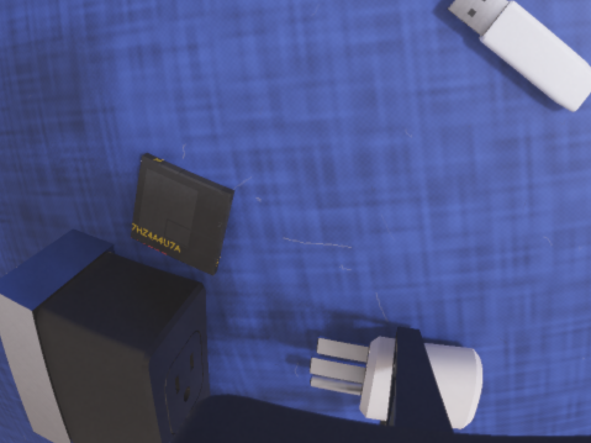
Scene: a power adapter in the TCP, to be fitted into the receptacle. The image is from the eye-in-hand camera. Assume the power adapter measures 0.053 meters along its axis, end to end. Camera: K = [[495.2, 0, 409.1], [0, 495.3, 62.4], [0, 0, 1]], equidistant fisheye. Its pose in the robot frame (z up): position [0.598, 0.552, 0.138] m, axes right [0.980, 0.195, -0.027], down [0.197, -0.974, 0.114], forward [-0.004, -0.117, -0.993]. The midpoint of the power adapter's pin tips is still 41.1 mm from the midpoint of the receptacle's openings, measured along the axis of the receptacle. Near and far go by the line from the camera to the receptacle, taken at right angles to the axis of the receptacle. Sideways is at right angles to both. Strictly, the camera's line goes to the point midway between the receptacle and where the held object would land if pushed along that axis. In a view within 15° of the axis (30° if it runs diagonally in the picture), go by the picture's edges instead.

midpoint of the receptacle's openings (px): [185, 383]
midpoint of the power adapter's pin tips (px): [312, 365]
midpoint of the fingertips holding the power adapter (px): [400, 369]
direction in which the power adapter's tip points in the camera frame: [-0.99, -0.17, 0.01]
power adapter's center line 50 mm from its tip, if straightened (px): [463, 388]
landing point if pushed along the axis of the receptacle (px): [194, 335]

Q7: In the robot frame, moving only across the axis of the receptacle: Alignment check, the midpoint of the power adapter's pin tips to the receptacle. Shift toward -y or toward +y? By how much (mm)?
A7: -y, 15 mm

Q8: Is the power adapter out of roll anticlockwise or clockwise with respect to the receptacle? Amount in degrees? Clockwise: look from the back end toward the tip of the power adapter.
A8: clockwise, 7.9 degrees

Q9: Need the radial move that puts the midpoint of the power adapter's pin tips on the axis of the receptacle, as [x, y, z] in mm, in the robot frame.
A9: [0.5, -14.6, 10.4]

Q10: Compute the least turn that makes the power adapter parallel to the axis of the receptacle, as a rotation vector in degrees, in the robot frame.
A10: [0, 0, 0]

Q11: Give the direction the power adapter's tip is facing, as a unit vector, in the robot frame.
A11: [-1.00, -0.03, 0.00]
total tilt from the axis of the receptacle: 0.0 degrees
